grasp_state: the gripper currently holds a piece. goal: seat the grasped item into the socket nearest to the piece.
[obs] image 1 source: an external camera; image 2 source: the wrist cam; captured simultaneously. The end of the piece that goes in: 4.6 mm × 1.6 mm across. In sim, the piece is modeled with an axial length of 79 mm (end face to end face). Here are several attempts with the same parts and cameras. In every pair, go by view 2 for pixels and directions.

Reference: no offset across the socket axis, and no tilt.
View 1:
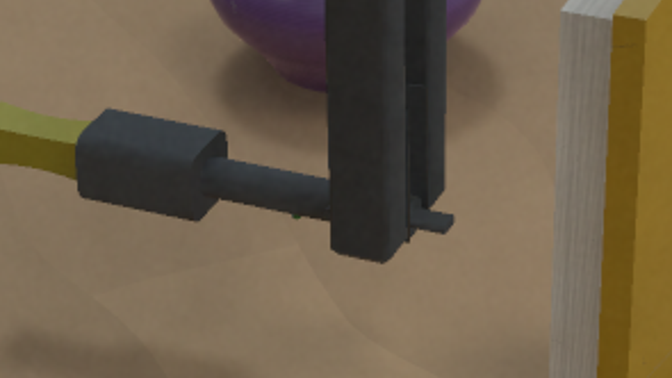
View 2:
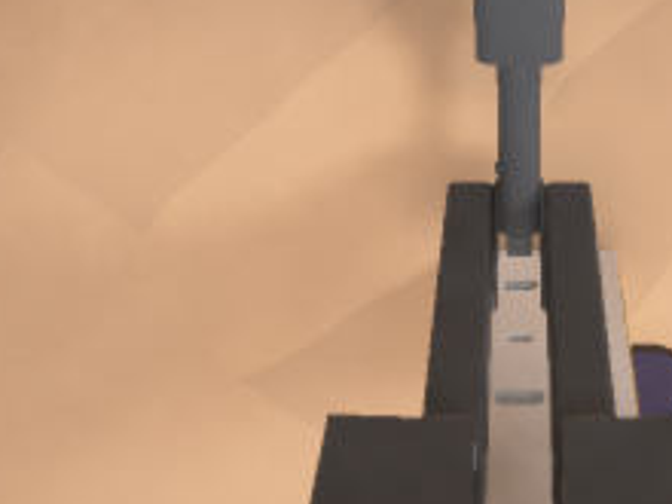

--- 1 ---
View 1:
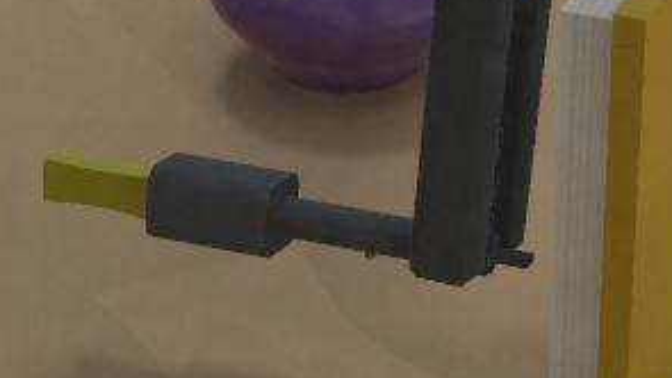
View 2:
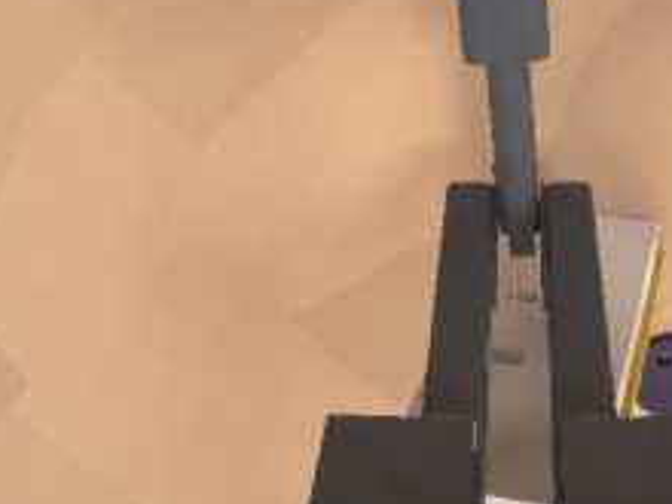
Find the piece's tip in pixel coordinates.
[523, 254]
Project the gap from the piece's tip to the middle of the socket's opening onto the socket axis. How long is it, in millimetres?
7.0 mm
